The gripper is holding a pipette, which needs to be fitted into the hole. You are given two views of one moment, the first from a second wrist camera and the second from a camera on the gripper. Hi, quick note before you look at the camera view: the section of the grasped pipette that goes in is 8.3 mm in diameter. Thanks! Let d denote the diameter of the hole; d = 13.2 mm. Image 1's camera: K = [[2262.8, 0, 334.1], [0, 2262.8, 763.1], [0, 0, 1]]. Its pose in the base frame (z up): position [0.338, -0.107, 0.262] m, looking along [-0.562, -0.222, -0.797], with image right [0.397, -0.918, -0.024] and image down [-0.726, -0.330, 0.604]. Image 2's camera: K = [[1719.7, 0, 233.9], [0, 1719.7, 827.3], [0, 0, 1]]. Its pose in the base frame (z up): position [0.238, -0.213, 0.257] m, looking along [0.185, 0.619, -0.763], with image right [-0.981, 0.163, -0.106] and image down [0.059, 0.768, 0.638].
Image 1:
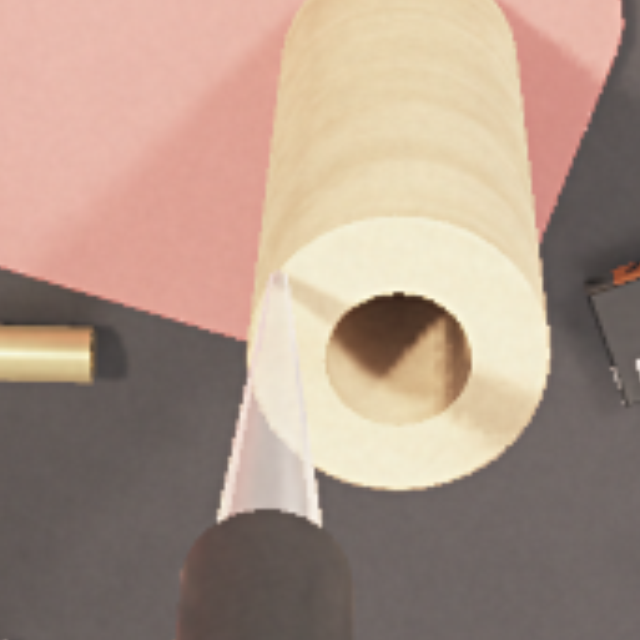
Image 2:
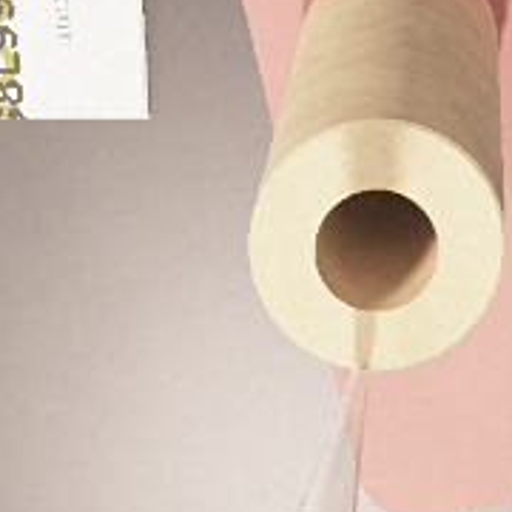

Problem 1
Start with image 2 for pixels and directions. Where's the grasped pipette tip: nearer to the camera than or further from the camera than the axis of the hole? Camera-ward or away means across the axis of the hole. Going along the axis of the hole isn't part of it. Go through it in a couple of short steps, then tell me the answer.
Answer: Image 2: tip at [362, 369], hole at [376, 251]
Image 1: tip at [278, 279], hole at [398, 360]
Let g be the gap along the axis, d the offset away from image 2's camera, and s the offset to the right in image 2
s ≈ -0.1 mm
In image 2 it looks 12.3 mm out along the axis: 0.36 g + 0.93 d = 12.3
In image 1 it looks -7.0 mm out along the axis: 0.45 g - 0.53 d + 0.71 s = -7.0
Solving: g = 0.1 mm, d = 13.2 mm
Answer: further
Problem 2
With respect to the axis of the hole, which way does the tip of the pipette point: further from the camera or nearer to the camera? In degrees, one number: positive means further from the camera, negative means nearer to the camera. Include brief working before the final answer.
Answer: If it were straight, the pipette would be seen about 25° from end-on
It's seen about 25° from end-on
Its rear end leans 25 - 25 = 0°
Answer: 0
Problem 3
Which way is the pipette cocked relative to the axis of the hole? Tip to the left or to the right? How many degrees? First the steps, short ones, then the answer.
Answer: Tip at [362, 369]
30 mm back along its center line: [329, 503]
If it were straight, that would be at [347, 504]
The difference has a component of 17.7 px to the left
At about 10.34 px/mm, that's 17.7 / 10.34 = 1.7 mm
Its rear end leans asin(1.7 / 30) = 3° that way, so its tip points to the right
Answer: right, 3 degrees
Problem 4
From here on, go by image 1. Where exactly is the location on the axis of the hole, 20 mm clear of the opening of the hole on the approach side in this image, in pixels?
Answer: [397, 472]
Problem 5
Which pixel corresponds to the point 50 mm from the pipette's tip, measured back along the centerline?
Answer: [267, 560]
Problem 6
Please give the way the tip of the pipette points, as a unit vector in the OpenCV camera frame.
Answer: [-0.01, -0.56, 0.83]
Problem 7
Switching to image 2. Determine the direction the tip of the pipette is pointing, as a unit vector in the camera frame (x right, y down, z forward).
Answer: [0.16, -0.63, 0.76]
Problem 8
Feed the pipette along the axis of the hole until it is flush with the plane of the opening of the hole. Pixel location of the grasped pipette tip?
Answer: [362, 368]
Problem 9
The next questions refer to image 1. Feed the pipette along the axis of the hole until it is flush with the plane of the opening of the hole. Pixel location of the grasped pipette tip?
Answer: [278, 278]
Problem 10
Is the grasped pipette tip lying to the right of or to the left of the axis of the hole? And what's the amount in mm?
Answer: left, 10.9 mm
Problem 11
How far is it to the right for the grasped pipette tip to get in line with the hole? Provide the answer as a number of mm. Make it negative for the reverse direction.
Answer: 10.9
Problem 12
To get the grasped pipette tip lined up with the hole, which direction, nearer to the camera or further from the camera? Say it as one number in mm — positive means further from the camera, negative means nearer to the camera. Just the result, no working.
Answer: 7.3
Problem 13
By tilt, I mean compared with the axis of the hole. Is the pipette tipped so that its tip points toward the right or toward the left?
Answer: Its tip points toward the left.
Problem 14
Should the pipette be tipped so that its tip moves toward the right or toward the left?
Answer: Its tip should move toward the right.
